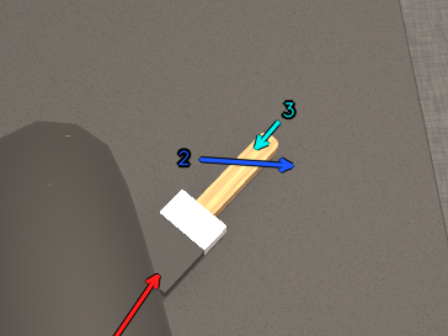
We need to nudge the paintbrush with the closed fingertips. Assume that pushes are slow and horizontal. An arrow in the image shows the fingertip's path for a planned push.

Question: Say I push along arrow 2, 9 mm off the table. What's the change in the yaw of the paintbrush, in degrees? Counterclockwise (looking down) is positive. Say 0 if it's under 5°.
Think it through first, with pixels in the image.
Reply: The push goes from (201, 159) to (291, 165).
In the image, it goes mostly right.
The center of mass is at (198, 217).
The push's line passes above the center of mass.
Pushing right, above the center of mass, turns it clockwise.
Answer: -22
